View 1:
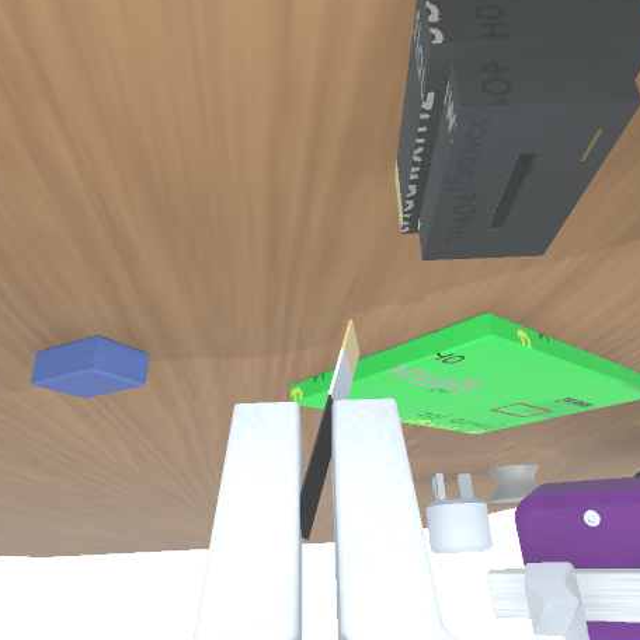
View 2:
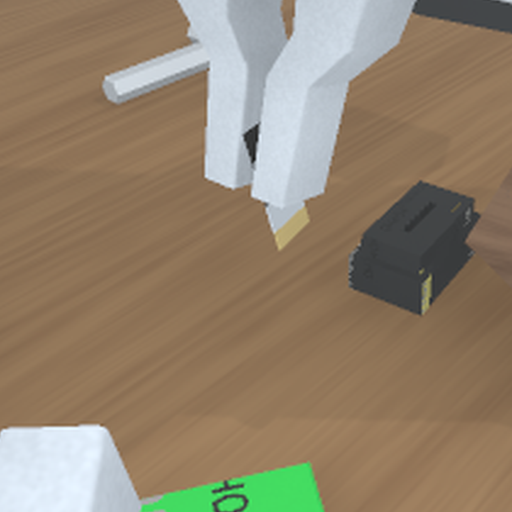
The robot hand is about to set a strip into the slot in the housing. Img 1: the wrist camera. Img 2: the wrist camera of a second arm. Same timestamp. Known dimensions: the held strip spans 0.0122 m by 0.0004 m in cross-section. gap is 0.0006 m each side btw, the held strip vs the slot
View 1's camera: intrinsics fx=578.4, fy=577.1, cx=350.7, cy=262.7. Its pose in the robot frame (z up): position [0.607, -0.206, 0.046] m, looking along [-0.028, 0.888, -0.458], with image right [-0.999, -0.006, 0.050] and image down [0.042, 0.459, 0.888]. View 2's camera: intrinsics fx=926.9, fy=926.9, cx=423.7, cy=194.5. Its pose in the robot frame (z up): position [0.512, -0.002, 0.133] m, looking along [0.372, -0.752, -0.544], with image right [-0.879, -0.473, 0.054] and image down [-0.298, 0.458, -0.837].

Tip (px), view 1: [354, 337]
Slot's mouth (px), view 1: [510, 196]
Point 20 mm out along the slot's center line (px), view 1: [552, 392]
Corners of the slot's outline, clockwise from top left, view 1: [520, 155], [537, 155], [502, 230], [488, 230]
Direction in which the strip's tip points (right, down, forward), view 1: [0.26, -0.85, 0.45]
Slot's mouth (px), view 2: [420, 216]
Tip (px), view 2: [294, 235]
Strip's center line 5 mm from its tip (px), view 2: [288, 214]
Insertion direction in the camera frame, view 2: [-0.05, 0.84, 0.54]
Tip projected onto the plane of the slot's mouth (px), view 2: [295, 253]
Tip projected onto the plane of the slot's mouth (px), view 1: [353, 306]
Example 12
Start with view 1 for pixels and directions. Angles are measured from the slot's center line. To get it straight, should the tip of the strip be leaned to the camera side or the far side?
Lean it 3° to the camera side.
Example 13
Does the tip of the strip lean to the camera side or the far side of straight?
It leans to the far side, by 3°.
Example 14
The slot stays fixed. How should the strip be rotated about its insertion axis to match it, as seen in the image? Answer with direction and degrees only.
clockwise 6 degrees
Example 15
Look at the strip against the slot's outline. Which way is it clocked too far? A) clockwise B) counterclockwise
B
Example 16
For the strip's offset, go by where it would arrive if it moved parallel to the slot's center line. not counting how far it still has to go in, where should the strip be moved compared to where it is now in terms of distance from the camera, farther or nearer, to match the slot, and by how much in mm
nearer, 23.8 mm
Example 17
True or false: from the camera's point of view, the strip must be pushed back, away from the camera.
False
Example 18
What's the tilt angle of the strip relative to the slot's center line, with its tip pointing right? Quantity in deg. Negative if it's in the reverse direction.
17
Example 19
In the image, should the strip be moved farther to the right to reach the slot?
Yes
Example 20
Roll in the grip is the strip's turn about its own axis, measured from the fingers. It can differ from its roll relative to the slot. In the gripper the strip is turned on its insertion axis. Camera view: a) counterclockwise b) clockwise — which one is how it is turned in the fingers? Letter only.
a
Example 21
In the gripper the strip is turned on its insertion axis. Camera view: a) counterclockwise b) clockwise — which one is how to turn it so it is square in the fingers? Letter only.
b
